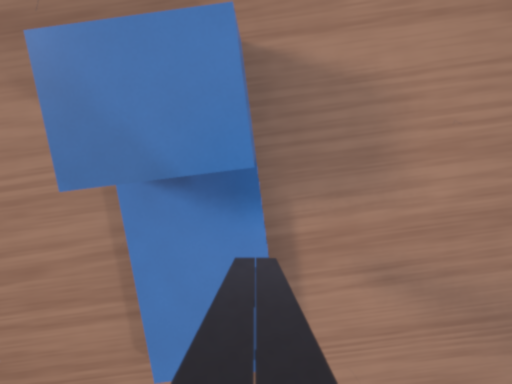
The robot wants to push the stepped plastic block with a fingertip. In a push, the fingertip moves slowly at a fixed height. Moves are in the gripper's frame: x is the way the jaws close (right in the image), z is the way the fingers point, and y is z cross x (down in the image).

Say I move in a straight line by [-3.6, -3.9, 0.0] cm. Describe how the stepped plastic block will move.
It slides along with almost no turn.

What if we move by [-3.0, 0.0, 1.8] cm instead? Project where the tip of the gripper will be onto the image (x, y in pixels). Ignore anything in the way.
[169, 248]
